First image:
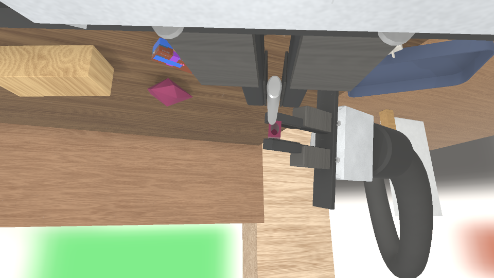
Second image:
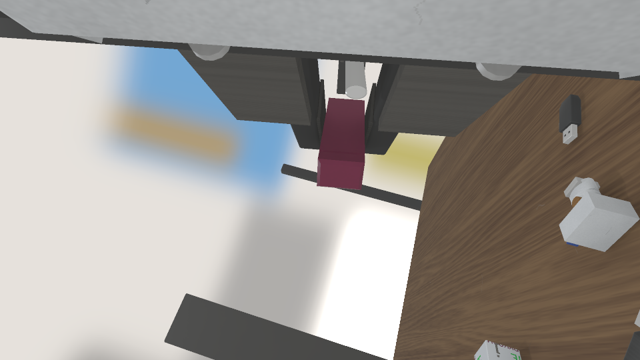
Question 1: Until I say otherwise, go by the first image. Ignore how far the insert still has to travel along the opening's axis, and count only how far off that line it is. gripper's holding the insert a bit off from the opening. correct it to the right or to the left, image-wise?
to the right
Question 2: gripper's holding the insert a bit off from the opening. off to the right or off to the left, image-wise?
to the left
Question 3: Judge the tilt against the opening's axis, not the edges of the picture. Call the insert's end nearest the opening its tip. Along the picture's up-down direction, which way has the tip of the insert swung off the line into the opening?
Upward
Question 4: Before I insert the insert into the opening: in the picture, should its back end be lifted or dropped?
Lifted
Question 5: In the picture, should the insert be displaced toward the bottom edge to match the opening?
Yes
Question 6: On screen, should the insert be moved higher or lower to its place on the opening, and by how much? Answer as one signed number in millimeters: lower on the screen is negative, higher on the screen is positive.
-3.8 mm
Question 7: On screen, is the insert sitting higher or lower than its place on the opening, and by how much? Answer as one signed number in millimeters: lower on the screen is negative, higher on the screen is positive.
+3.8 mm
